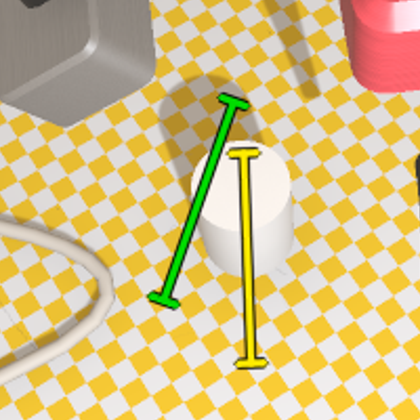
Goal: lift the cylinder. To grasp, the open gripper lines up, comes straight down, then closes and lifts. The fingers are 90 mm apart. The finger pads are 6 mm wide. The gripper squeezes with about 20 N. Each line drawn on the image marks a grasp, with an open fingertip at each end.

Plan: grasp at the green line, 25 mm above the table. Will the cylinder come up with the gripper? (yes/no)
no
